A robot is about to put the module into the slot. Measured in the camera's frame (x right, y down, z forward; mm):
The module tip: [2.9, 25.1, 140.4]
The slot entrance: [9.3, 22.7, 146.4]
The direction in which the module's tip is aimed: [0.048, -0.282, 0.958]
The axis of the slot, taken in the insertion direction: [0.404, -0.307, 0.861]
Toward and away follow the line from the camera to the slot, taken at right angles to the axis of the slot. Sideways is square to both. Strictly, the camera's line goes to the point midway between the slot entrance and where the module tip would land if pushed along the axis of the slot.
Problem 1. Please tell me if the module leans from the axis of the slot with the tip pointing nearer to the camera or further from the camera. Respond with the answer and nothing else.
Further
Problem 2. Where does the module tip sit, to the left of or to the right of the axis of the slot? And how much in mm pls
3 mm left
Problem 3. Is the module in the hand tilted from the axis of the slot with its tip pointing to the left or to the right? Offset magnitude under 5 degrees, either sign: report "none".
Left
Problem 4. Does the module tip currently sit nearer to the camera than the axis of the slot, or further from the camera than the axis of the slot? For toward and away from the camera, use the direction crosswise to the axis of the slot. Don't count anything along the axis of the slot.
Further
